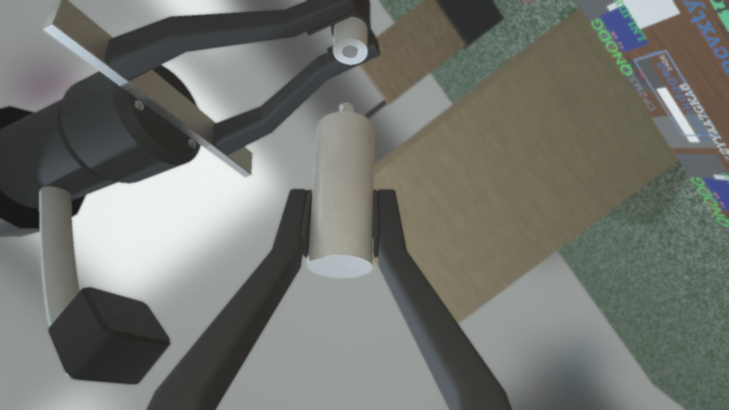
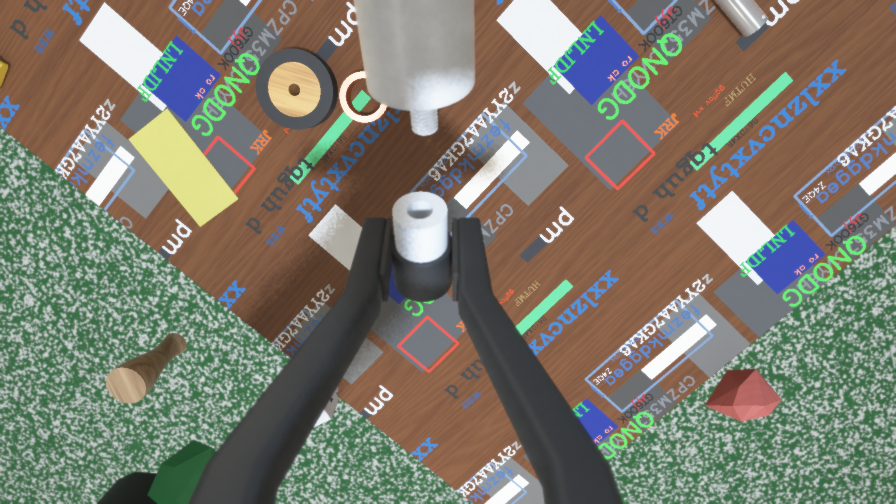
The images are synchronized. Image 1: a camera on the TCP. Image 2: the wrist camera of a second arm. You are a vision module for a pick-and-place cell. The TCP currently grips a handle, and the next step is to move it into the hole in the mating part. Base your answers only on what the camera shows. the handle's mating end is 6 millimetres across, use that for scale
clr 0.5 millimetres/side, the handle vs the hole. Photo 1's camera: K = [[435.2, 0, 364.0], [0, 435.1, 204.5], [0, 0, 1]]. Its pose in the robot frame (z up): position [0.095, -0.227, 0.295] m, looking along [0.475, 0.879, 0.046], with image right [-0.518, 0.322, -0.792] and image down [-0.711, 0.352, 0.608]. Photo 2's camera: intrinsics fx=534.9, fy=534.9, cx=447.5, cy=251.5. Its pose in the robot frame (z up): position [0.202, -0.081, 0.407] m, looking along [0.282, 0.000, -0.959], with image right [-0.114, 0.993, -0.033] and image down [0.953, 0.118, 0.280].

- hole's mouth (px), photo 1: (350, 51)
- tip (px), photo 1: (346, 107)
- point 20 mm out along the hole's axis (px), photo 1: (349, 88)
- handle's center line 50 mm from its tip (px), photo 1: (341, 218)
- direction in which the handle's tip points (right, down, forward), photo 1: [0.01, -0.88, 0.48]
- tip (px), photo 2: (424, 128)
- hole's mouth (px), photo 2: (419, 209)
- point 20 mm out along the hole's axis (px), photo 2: (416, 148)
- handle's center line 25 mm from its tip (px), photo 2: (415, 16)
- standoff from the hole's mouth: 27.4 mm
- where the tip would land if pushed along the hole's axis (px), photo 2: (428, 216)
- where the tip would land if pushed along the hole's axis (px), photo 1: (347, 57)

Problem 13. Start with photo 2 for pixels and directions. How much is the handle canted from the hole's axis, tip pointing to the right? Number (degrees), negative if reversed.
2

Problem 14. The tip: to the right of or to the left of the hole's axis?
right

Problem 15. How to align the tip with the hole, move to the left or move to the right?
left

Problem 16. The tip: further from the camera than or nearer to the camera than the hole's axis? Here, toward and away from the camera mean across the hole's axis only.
nearer

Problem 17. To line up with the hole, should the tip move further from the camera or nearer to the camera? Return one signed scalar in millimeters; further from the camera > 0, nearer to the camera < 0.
2.6

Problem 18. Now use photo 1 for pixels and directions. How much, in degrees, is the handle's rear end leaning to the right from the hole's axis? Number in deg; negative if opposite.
-1
